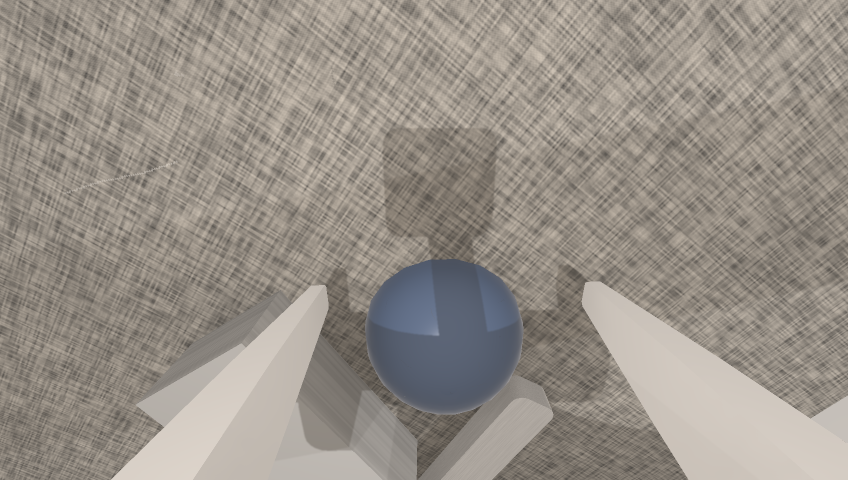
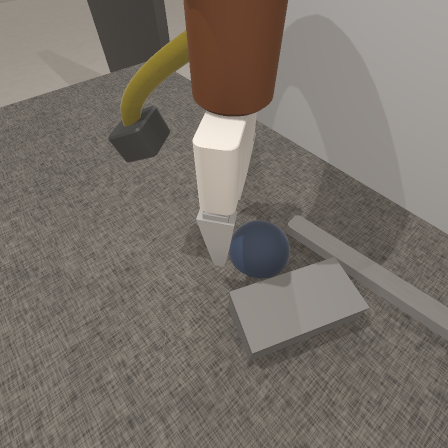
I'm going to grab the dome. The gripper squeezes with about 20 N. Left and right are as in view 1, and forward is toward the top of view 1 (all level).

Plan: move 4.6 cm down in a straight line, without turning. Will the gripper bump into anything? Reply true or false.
true
